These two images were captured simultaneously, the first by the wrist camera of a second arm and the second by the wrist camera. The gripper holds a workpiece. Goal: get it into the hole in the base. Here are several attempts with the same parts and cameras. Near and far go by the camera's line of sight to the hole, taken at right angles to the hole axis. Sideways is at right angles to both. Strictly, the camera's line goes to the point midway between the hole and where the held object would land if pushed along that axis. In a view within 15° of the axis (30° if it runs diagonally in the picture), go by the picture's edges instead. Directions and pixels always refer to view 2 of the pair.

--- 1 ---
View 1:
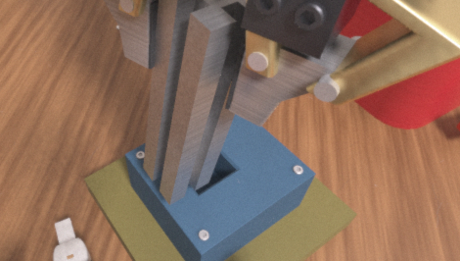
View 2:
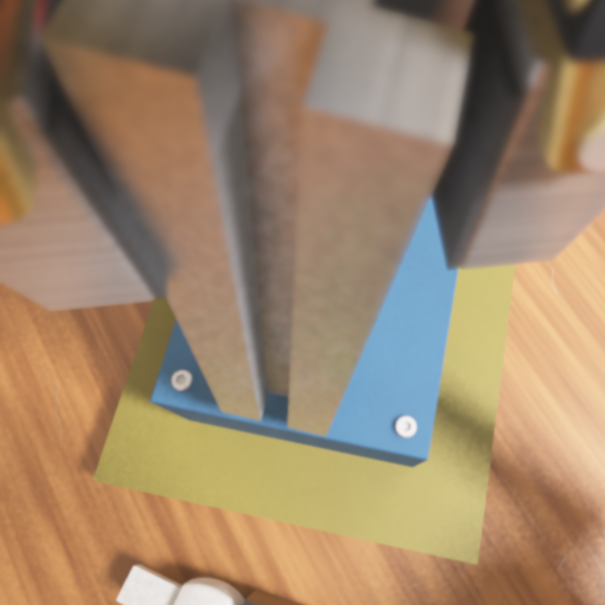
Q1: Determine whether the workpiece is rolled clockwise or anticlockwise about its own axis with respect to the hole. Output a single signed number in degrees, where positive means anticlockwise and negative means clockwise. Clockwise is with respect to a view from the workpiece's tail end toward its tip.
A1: -0.8
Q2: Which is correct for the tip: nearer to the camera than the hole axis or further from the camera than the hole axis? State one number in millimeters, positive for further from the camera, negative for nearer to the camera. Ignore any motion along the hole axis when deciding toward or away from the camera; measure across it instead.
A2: -15.3
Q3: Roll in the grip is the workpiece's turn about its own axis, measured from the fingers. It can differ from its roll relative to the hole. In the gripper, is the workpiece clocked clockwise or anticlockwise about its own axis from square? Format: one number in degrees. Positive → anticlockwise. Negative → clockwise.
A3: -19.3
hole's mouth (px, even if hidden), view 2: [299, 306]
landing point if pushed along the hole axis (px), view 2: [292, 382]

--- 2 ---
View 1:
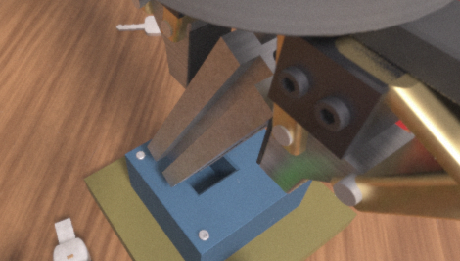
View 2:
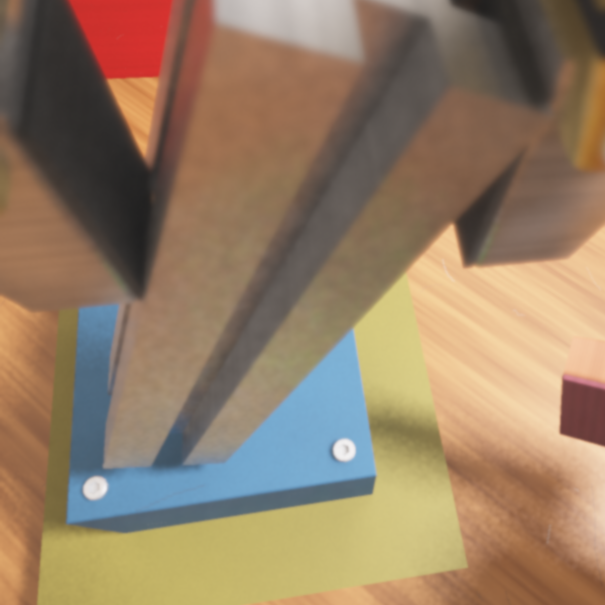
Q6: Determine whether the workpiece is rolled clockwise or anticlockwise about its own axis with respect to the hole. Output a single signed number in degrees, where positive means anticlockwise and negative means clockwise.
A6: -1.3
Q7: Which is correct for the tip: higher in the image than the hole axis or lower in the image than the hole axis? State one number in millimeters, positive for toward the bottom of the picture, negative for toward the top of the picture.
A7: 11.5
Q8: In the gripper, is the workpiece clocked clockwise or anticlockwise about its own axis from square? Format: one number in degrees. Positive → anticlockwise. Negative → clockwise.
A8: 0.3
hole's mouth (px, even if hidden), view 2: [199, 368]
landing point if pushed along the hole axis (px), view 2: [184, 424]

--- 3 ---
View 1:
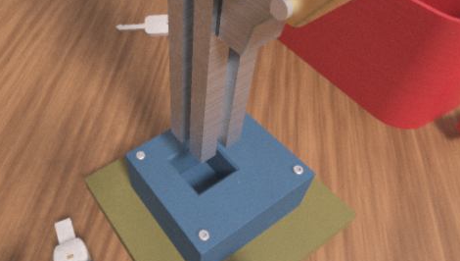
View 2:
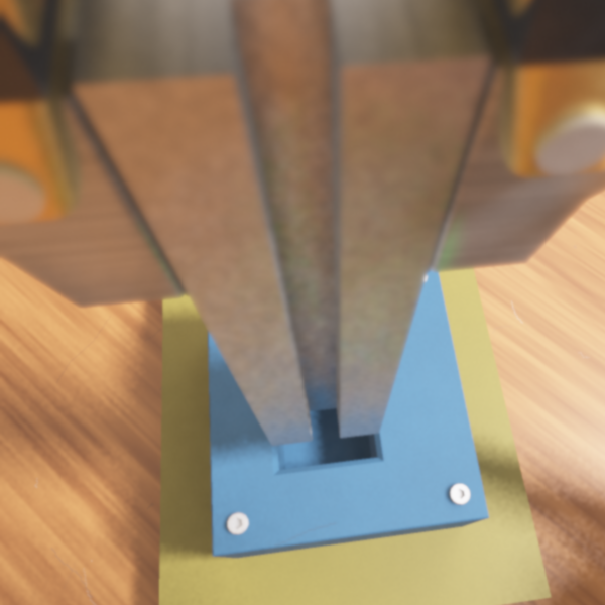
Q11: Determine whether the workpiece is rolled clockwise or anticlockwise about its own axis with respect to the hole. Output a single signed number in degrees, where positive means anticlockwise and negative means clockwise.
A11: 0.0
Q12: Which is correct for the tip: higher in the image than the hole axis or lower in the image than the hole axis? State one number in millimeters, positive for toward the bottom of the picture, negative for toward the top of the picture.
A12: 0.0
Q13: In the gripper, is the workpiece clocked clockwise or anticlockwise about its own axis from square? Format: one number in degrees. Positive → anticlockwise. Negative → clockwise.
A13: 0.0
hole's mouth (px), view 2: [323, 413]
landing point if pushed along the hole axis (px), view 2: [323, 413]
